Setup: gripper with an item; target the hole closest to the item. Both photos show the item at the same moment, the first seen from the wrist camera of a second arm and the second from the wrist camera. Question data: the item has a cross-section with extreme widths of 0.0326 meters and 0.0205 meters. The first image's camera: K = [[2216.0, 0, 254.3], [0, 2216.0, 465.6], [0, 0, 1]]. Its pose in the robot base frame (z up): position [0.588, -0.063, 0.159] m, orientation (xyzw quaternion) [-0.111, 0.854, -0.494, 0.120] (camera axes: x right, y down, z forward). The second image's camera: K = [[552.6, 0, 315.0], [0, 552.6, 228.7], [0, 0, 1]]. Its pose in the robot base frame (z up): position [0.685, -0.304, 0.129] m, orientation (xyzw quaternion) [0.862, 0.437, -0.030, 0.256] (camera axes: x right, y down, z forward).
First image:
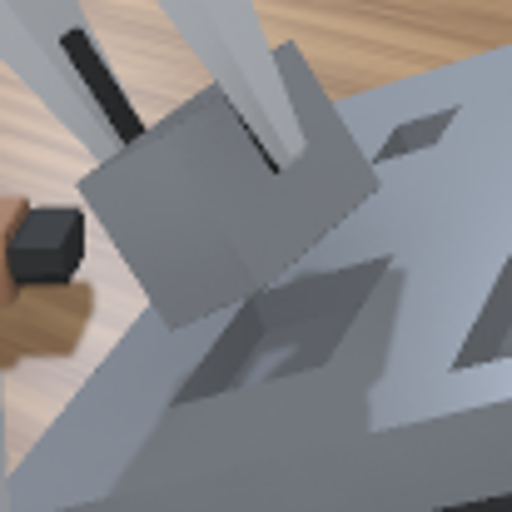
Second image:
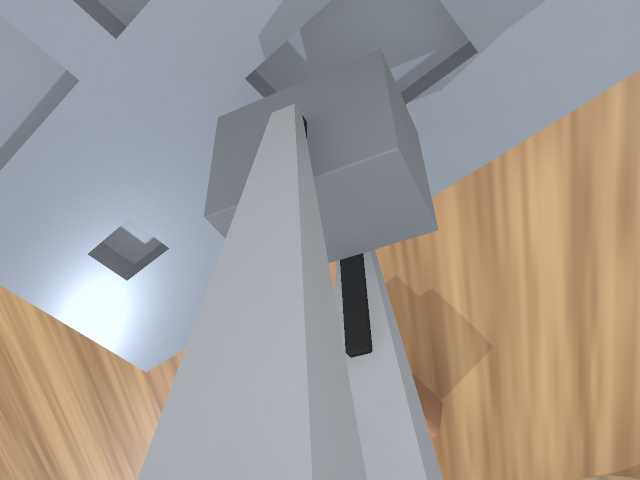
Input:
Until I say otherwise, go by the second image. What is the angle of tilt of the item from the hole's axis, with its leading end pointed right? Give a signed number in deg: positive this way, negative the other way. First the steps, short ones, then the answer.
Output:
Leading end at [319, 124]
20 mm back along its center line: [322, 201]
If it were straight, that would be at [312, 184]
The difference has a component of 11.0 px right
At about 6.01 px/mm, that's 11.0 / 6.01 = 1.8 mm
Its back end leans asin(1.8 / 20) = 5° that way, so its leading end points left
=> -5
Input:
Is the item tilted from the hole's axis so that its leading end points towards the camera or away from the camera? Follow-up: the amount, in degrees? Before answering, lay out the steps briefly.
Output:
If it were straight, the item would be seen about 29° from end-on
It's seen about 40° from end-on
Its back end leans 40 - 29 = 11° away from the camera, so its leading end points towards the camera
=> Towards, 11°
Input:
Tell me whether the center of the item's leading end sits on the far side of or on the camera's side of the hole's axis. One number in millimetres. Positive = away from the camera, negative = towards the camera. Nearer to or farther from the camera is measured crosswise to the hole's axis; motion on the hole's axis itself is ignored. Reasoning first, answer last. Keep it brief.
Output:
The second image: leading end at [319, 124], hole at [357, 65]
The first image: leading end at [277, 257], hole at [284, 328]
Let g be the gap along the axis, d the offset away from the second image's camera, and s the offset to the right in the second image
s ≈ -6.5 mm
In the second image it looks 10.7 mm out along the axis: 0.4 g + 0.92 d + 0.07 s = 10.7
In the first image it looks 9.8 mm out along the axis: 0.95 g + 0.29 d - 0.1 s = 9.8
Solving: g = 6.8 mm, d = 9.2 mm
=> +9.2
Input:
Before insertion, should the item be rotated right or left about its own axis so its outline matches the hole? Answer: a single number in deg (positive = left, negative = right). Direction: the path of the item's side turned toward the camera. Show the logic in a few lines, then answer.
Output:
Across its leading end, its midline runs from [246, 152] to [400, 92]
Matched to the hole, that would run from [261, 166] to [387, 74]
So it's rolled about 17° right
=> +17
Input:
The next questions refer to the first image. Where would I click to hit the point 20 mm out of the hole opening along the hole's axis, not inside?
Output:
[229, 203]
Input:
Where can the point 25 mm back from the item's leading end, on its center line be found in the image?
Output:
[185, 111]
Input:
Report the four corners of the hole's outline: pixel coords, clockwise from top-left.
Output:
[249, 294], [395, 253], [325, 366], [167, 407]
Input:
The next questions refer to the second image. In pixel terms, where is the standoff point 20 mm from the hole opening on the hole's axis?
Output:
[357, 116]
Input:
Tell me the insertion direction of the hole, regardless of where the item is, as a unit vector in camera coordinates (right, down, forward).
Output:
[0.06, -0.64, 0.77]
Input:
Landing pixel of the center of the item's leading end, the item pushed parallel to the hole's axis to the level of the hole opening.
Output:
[321, 107]
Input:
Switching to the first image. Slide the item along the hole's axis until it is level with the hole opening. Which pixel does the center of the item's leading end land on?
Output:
[295, 298]
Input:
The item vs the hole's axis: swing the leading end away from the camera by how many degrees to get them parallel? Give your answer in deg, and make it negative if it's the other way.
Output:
+8
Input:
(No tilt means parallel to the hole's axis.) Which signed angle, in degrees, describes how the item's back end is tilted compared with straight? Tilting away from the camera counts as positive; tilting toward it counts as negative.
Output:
+8°
